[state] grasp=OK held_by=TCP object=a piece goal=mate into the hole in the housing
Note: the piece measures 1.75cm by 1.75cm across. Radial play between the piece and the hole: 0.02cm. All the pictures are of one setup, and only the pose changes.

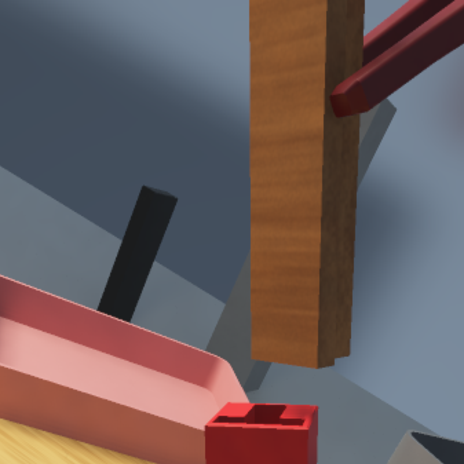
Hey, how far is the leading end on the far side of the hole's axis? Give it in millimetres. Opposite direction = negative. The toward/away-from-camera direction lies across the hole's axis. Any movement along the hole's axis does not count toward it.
4
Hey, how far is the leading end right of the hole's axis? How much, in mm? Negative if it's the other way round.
10
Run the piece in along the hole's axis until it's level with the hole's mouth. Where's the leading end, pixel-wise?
(309, 409)

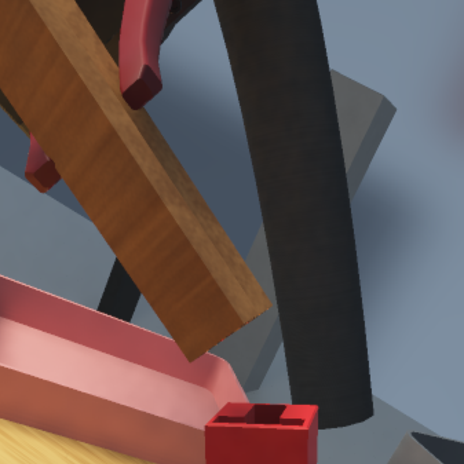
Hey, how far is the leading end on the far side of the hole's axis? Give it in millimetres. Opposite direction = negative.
3
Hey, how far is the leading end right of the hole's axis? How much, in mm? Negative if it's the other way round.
-5
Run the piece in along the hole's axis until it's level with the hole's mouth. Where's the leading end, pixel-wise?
(241, 410)

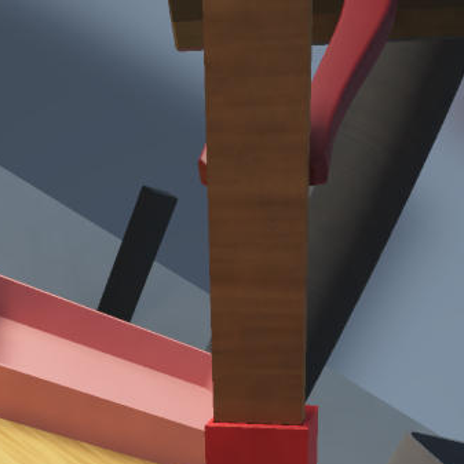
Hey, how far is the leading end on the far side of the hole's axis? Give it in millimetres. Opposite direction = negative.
0
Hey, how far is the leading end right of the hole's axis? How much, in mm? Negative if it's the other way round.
0
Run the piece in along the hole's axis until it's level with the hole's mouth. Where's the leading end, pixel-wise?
(264, 413)

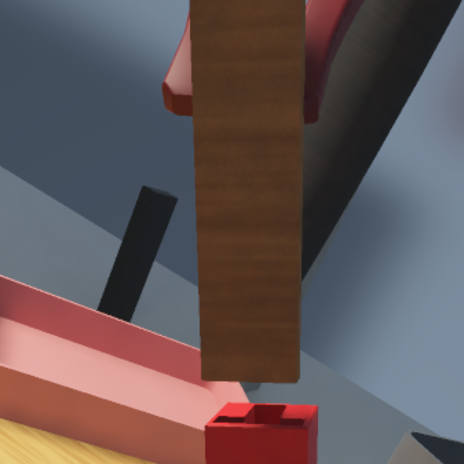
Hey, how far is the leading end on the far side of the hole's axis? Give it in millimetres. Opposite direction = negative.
-7
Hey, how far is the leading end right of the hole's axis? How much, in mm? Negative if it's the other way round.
-2
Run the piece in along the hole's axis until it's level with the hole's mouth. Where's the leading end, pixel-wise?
(257, 422)

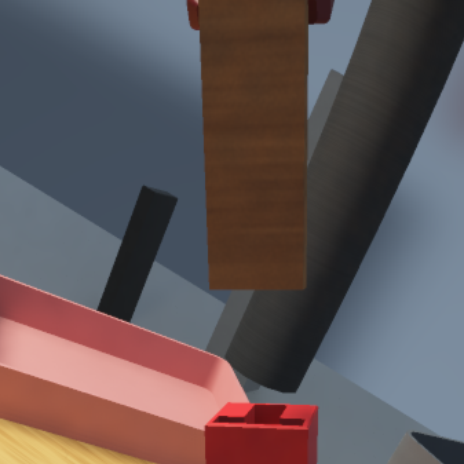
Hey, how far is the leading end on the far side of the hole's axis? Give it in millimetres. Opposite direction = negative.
0
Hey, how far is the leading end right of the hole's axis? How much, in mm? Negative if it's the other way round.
0
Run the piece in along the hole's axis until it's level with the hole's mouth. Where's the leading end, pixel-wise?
(263, 413)

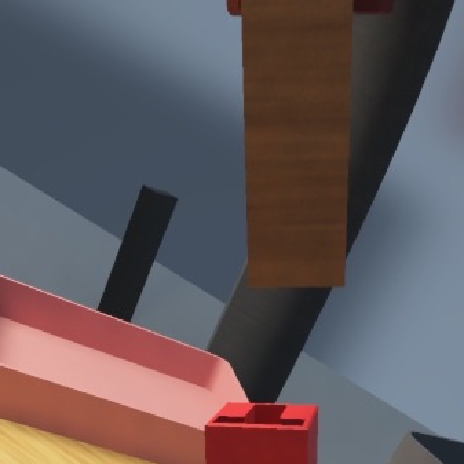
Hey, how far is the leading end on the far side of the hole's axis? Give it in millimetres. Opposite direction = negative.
0
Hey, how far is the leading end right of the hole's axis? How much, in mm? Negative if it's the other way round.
6
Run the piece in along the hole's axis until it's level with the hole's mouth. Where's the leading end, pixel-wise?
(295, 414)

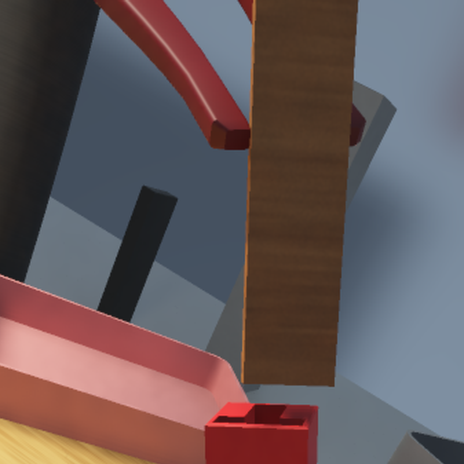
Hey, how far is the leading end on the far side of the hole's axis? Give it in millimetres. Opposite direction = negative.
-1
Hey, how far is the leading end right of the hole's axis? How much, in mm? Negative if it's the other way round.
4
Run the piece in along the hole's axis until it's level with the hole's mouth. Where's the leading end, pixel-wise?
(282, 415)

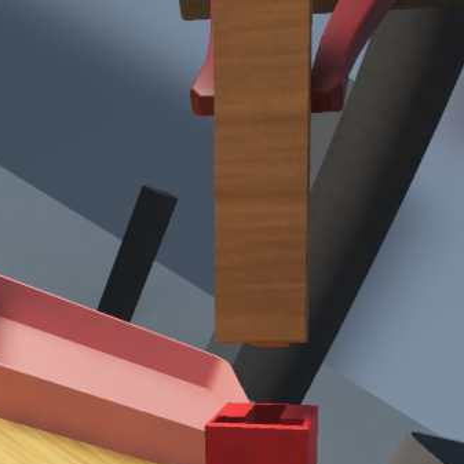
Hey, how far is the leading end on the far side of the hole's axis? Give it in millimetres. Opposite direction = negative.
3
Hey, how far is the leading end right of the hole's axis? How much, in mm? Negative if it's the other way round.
0
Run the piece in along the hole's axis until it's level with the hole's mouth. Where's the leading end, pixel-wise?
(266, 410)
